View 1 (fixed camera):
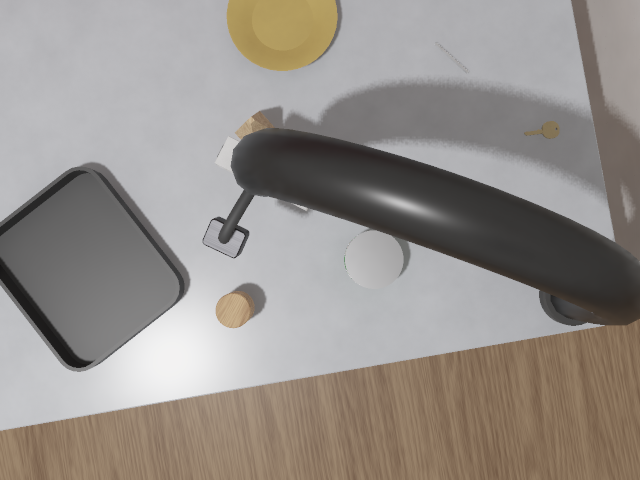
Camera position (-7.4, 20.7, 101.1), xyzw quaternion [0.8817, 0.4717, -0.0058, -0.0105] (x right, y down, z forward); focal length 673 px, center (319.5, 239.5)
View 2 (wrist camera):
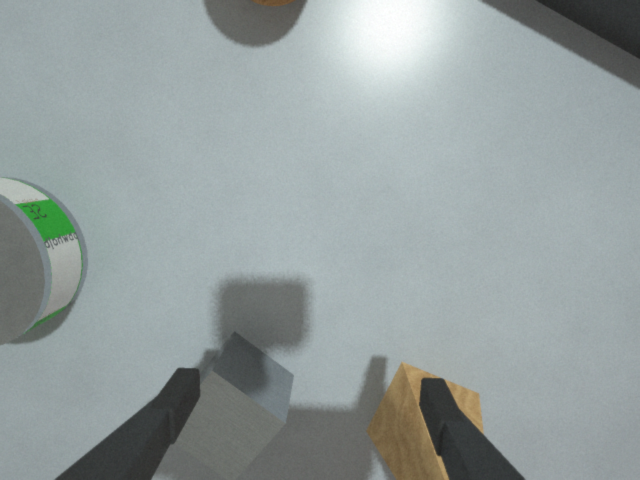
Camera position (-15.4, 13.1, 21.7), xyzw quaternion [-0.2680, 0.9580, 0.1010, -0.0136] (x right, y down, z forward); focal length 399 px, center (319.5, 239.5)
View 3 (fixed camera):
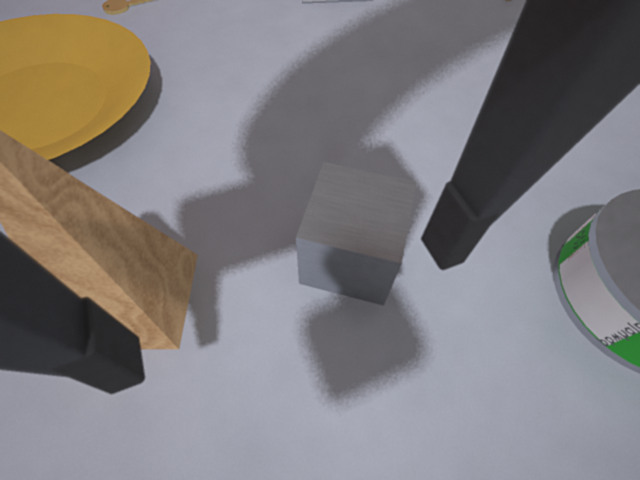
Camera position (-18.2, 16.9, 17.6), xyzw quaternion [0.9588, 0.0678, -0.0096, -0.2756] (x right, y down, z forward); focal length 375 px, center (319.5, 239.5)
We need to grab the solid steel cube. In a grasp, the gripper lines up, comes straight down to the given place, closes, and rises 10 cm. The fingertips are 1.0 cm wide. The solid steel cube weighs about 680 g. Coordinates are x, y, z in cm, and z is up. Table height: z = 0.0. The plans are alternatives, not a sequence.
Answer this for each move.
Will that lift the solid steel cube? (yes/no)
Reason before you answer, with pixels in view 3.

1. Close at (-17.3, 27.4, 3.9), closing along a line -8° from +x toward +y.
Open fingertips: (275, 188) and (459, 231)
Their height above the table: 3.9 cm
Way in: clear.
The fingers overlap it by 0.5 cm from their tips.
Width at the pads: 4.3 cm
Once gripped, the pads press on it head-on.
Weight: about 680 g
Center of mass: (354, 235), 0.4 cm horizontally from the middle of where it's gripped
The pads can hold that.
Answer: yes

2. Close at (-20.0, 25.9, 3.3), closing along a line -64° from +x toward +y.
Open fingertips: (276, 169) and (333, 322)
Their height above the table: 3.3 cm
Way in: clear.
The fingers overlap it by 1.1 cm from their tips.
They meet a corner or a slope.
That's too steep for friction to hold.
Answer: no

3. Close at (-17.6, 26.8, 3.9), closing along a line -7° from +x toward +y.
Open fingertips: (267, 197) and (453, 238)
Their height above the table: 3.9 cm
Way in: clear.
The fingers overlap it by 0.5 cm from their tips.
Width at the pads: 4.4 cm
Once gripped, the pads press on it head-on.
Weight: about 680 g
Center of mass: (354, 235), 0.1 cm horizontally from the middle of where it's gripped
The pads can hold that.
Answer: yes

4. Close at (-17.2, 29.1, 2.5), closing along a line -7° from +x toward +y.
Open fingertips: (287, 182) and (450, 216)
Their height above the table: 2.5 cm
Way in: clear.
The fingers overlap it by 2.0 cm from their tips.
Width at the pads: 4.4 cm
Once gripped, the pads press on it head-on.
Weight: about 680 g
Center of mass: (354, 235), 2.1 cm horizontally from the middle of where it's gripped
The pads can hold that.
Answer: yes

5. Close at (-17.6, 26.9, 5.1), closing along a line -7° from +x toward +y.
Open fingertips: (266, 179) and (464, 221)
Their height above the table: 5.1 cm
Way in: clear.
Between the pads: nothing. They close 0.7 cm short of it.
Answer: no
